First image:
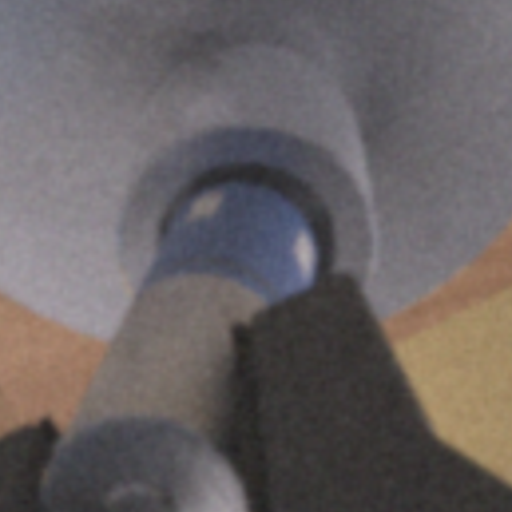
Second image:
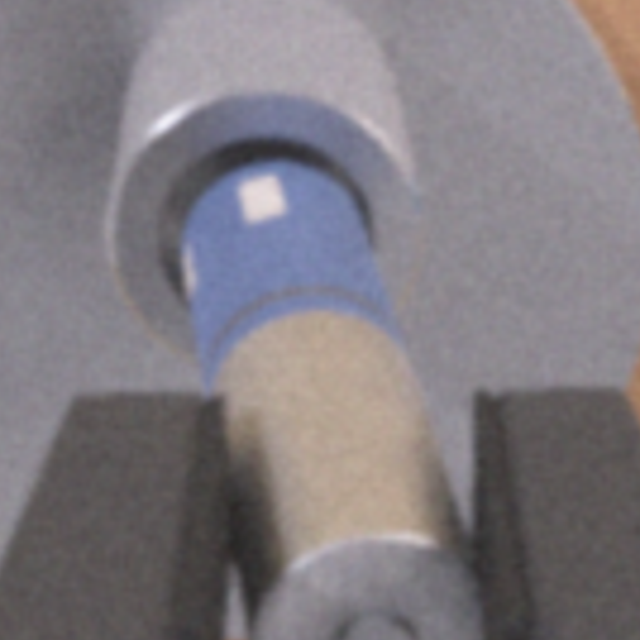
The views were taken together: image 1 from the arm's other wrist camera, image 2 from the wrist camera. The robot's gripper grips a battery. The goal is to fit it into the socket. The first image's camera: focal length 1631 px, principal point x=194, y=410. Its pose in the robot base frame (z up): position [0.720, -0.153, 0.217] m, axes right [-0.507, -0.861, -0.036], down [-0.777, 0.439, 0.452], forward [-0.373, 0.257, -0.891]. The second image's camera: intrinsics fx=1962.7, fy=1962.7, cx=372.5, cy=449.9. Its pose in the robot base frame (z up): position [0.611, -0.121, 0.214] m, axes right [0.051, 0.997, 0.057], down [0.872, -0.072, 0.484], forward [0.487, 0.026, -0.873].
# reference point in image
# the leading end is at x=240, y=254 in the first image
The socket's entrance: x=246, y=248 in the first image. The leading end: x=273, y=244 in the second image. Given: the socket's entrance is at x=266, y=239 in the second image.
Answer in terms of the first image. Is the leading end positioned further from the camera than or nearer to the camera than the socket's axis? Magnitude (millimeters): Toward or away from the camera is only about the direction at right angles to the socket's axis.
0 mm

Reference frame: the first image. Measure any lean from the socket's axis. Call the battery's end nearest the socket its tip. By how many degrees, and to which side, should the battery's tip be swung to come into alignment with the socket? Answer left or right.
7 degrees, left

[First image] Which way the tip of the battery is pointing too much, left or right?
It points too much to the right.

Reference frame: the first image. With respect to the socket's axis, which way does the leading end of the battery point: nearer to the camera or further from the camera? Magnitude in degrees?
further, 1°

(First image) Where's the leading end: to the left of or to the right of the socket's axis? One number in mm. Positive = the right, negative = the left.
-1
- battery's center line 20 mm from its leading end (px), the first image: x=209, y=336
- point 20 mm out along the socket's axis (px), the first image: x=244, y=334
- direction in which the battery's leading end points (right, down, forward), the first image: [0.16, -0.43, 0.89]
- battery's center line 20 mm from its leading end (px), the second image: x=306, y=374
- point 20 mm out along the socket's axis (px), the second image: x=268, y=351
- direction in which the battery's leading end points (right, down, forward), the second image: [-0.16, -0.54, 0.83]
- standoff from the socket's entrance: 1 mm
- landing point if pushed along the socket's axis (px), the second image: x=273, y=240
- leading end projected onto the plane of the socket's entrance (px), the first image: x=240, y=250

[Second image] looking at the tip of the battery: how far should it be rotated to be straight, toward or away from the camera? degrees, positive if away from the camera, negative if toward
+4°

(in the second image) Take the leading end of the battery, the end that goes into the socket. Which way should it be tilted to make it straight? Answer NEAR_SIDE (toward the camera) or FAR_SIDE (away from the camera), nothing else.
FAR_SIDE
